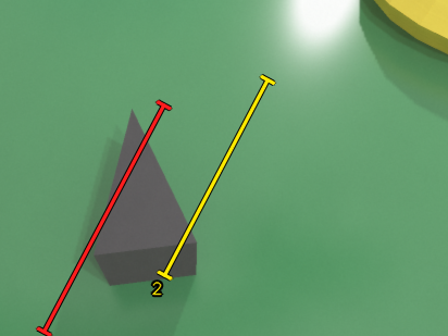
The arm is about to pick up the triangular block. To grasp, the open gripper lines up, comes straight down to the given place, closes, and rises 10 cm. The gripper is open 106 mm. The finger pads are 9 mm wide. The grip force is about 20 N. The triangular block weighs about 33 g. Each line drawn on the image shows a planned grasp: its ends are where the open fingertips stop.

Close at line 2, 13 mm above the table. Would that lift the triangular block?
No
